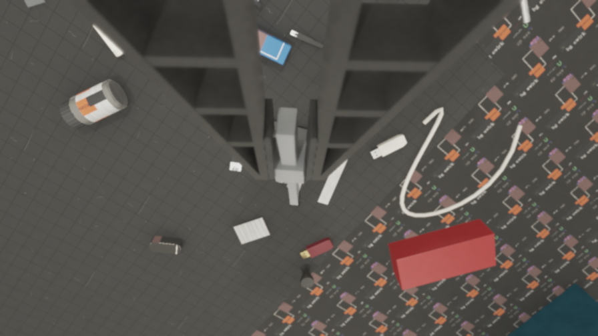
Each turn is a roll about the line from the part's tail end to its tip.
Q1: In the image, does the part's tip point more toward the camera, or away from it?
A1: away
